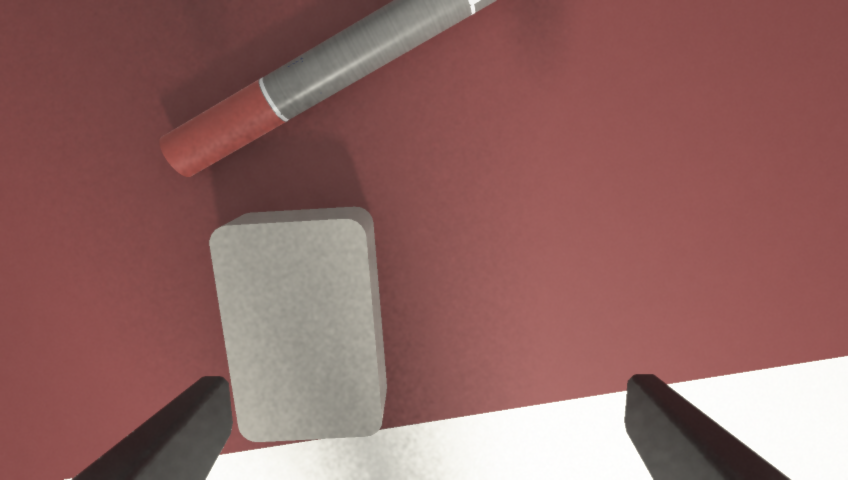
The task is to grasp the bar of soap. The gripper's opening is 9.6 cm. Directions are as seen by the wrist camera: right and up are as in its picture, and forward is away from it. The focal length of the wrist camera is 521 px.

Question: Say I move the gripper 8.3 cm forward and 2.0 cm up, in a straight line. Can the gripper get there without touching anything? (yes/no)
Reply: no

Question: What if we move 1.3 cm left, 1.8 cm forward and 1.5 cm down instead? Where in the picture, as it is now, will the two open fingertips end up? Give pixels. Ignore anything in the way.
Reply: (208, 436) and (554, 434)

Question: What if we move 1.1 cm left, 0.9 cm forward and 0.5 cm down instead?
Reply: (200, 413) and (569, 412)

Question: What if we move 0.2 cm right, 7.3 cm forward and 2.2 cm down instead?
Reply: (307, 400) and (558, 398)

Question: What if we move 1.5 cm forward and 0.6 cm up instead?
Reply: (248, 363) and (603, 362)

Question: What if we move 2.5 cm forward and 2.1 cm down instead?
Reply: (262, 446) and (592, 445)

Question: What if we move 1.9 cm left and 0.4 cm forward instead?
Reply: (160, 398) and (543, 396)

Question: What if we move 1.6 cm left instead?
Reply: (164, 403) and (559, 401)

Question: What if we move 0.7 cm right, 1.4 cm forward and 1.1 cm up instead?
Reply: (277, 345) and (632, 343)
